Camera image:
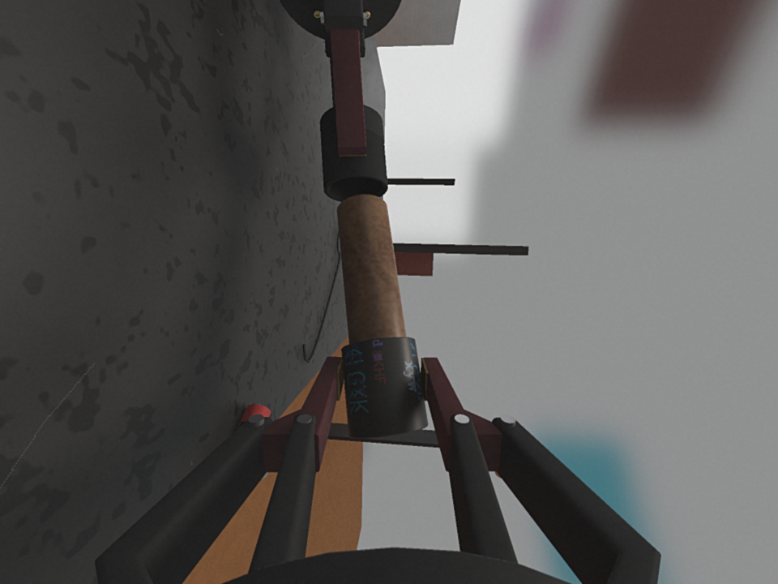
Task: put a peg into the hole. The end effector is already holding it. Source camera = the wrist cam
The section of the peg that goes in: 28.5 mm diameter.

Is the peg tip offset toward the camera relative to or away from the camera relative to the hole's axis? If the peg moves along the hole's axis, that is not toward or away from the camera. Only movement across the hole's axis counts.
away
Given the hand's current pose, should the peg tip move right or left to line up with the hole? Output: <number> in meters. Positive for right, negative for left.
-0.0026
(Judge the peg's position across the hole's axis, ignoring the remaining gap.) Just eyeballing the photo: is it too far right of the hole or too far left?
It's too far right.
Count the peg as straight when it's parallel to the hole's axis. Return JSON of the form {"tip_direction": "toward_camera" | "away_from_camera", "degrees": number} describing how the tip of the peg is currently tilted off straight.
{"tip_direction": "away_from_camera", "degrees": 10.9}
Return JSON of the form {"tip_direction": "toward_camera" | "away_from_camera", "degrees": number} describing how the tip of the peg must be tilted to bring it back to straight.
{"tip_direction": "toward_camera", "degrees": 10.9}
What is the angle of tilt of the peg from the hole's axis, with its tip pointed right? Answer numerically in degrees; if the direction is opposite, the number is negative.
-2.3
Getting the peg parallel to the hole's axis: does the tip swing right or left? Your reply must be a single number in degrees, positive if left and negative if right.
-2.3
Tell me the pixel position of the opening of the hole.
(356, 190)
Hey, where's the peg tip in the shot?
(362, 206)
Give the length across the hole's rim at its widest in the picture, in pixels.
53 px
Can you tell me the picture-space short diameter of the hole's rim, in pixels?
23 px
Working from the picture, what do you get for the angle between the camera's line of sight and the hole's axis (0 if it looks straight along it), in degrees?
66.0°
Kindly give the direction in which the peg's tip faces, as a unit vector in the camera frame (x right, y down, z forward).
[-0.13, -0.95, 0.29]
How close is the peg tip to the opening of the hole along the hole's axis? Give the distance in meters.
0.0084 m
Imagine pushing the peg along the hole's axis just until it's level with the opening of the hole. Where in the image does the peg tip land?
(361, 192)
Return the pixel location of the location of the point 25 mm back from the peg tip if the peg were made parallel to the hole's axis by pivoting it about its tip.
(365, 250)
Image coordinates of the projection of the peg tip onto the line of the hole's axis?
(357, 205)
